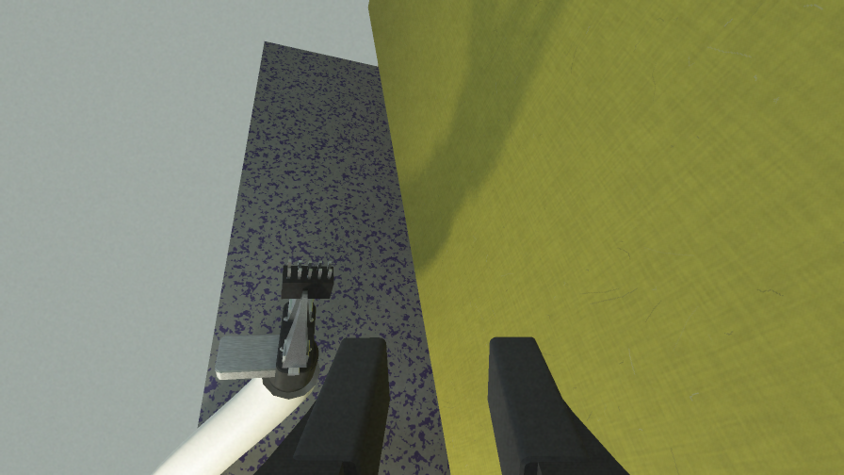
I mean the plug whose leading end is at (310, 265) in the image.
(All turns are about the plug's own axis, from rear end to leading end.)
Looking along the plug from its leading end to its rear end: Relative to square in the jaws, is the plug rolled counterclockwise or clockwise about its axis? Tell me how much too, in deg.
counterclockwise, 4 degrees
